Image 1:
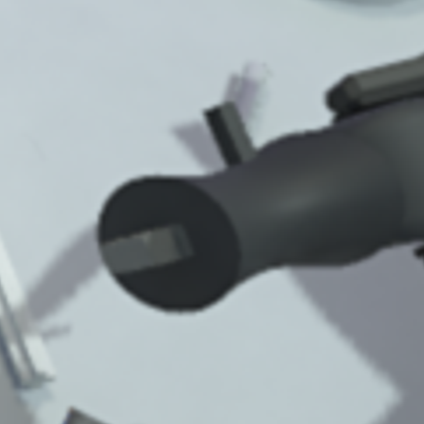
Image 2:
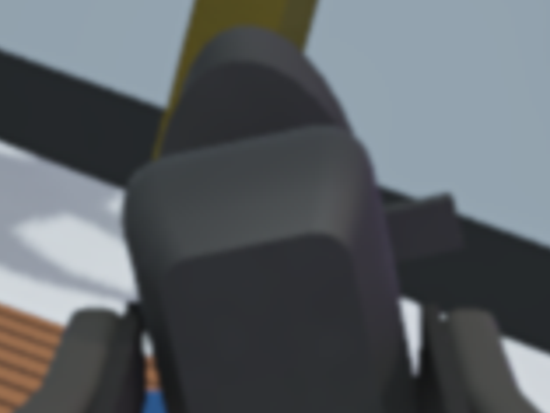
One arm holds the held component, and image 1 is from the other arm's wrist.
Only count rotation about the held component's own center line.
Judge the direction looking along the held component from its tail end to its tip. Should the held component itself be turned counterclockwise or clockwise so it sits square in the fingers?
clockwise
